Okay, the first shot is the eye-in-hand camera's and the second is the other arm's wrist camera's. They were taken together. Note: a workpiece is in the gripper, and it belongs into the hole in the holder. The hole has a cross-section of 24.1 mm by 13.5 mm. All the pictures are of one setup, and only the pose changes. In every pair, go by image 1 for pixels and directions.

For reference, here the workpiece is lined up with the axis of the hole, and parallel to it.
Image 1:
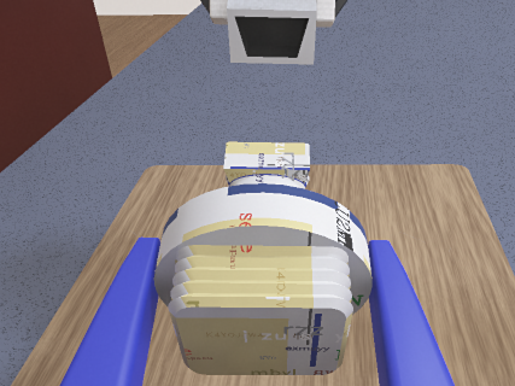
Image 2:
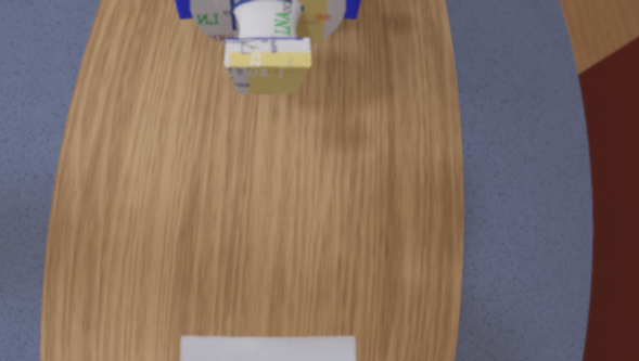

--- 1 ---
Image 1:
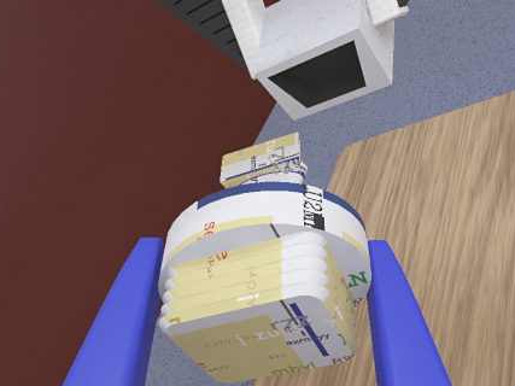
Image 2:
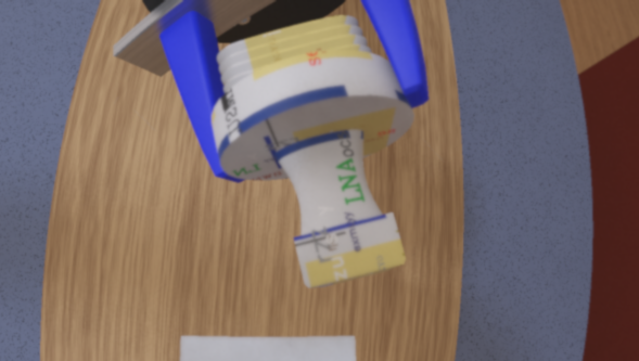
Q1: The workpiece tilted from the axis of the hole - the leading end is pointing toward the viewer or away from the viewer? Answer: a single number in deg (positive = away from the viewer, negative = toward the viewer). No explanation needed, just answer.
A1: 14

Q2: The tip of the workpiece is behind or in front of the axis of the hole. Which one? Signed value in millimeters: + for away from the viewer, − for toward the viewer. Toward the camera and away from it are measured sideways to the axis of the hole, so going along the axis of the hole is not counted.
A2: 16

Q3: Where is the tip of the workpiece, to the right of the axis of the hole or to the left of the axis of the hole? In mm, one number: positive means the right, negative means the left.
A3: -11

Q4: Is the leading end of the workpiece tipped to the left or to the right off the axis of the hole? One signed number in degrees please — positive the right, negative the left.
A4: -5
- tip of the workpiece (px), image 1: [268, 158]
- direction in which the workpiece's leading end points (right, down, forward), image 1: [-0.01, -0.80, 0.60]

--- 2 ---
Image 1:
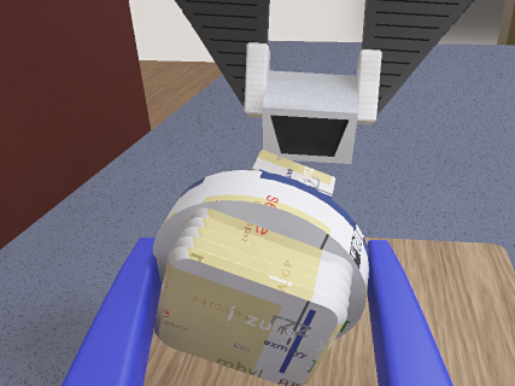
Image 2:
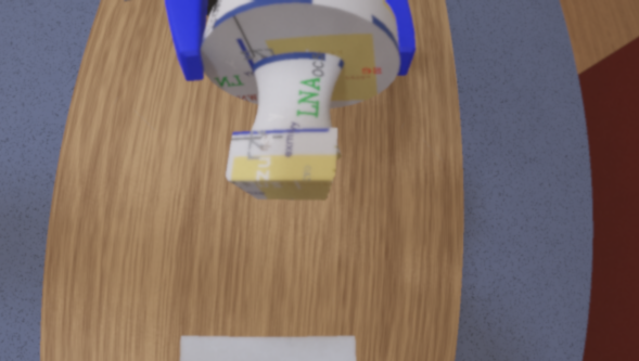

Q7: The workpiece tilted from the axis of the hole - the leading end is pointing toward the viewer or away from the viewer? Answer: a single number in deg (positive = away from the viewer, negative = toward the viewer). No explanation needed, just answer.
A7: 6

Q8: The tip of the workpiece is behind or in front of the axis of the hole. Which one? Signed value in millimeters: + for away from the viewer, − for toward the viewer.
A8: -5

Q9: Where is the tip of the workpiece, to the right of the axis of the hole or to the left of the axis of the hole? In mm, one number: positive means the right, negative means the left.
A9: -3

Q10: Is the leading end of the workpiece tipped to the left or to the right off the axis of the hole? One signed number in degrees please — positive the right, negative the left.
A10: 6
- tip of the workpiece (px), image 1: [292, 179]
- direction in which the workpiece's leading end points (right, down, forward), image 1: [0.16, -0.66, 0.73]

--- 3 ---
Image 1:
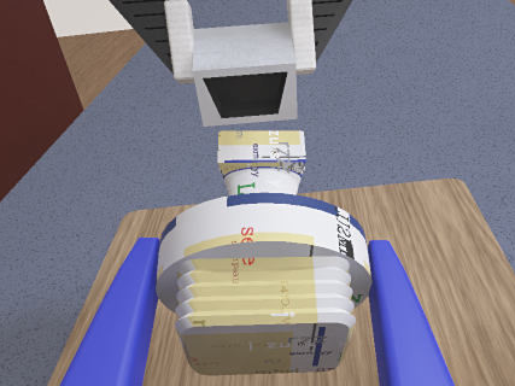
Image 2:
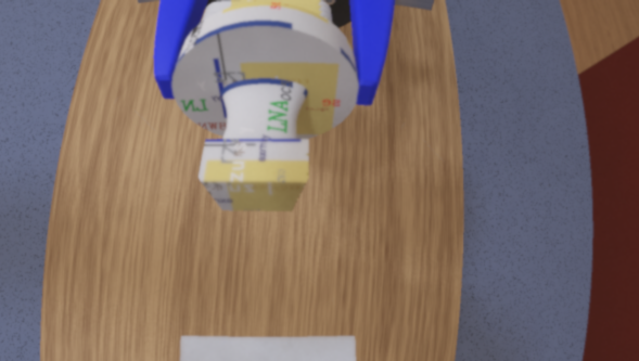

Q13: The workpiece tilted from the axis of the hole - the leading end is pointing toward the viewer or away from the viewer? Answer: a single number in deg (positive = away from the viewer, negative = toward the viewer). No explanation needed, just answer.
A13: -8

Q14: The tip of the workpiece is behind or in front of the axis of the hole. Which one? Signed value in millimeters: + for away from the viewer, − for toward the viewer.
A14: -3

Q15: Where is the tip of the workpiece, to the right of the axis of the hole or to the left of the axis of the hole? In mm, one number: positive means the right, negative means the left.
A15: 3

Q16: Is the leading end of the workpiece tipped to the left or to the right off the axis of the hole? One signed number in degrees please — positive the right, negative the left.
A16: 3
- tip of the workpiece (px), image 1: [261, 146]
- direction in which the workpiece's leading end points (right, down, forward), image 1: [-0.05, -0.87, 0.49]

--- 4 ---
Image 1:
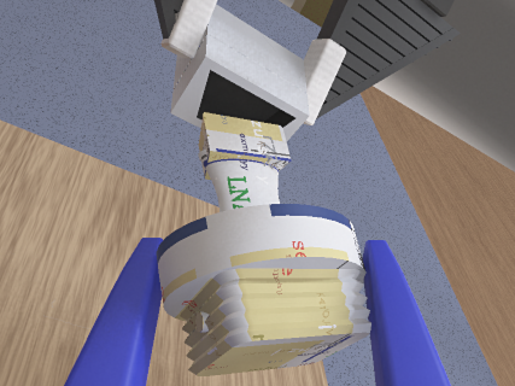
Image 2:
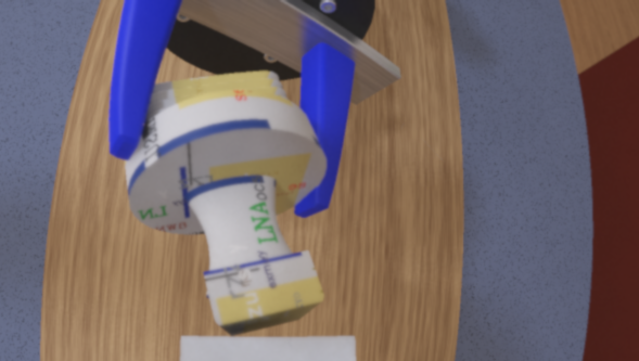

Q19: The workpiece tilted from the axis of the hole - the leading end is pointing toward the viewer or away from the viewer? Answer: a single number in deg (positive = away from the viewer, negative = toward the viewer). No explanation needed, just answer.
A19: -13

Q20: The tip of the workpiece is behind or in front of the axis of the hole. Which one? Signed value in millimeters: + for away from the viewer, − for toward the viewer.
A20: 2

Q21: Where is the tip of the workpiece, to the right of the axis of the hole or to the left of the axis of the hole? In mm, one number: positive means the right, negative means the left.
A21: -1

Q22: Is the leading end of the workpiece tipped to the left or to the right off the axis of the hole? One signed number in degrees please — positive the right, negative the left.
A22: -11
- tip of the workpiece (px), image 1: [235, 132]
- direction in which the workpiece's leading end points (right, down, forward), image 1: [-0.22, -0.92, 0.31]

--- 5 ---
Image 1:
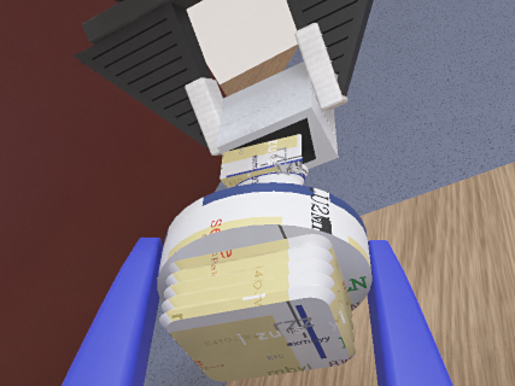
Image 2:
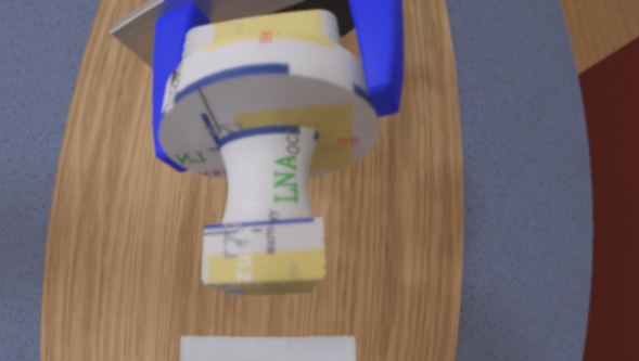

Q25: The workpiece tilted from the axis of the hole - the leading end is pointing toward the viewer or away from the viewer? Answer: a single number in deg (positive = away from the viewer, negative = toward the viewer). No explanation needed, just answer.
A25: 0

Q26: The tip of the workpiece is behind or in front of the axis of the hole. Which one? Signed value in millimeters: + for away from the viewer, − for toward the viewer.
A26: -5

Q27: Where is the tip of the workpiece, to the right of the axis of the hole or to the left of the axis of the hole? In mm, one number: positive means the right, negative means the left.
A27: -3

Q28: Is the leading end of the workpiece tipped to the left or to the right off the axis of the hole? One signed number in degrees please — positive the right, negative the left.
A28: 0
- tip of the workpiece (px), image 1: [268, 158]
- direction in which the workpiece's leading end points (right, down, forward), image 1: [-0.01, -0.80, 0.60]
